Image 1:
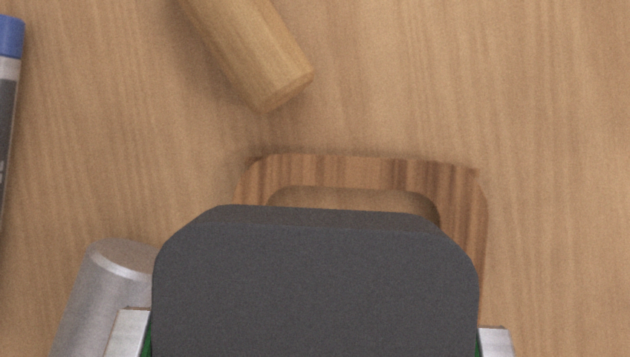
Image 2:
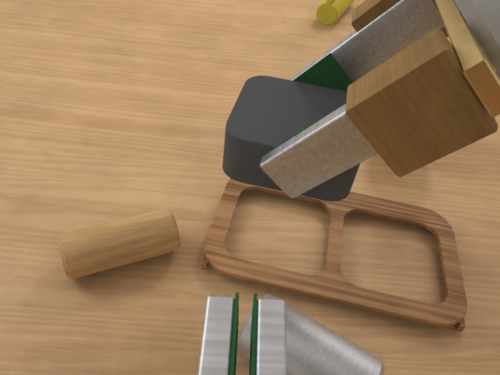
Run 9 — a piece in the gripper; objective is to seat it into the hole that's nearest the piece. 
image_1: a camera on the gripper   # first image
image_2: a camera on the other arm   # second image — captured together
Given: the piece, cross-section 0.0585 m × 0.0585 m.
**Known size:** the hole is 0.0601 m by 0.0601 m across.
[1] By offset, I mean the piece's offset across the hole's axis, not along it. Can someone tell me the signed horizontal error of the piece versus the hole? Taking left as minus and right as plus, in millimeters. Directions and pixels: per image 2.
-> -3 mm
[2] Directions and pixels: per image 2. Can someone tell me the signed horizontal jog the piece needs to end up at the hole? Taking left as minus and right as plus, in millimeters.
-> +3 mm
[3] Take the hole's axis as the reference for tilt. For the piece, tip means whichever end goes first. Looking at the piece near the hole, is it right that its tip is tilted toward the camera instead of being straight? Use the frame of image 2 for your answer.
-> Yes
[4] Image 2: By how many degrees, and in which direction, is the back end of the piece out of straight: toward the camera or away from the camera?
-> 2°, away from the camera
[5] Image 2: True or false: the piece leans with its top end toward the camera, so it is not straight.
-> False
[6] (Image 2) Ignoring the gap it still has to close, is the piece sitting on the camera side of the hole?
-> Yes
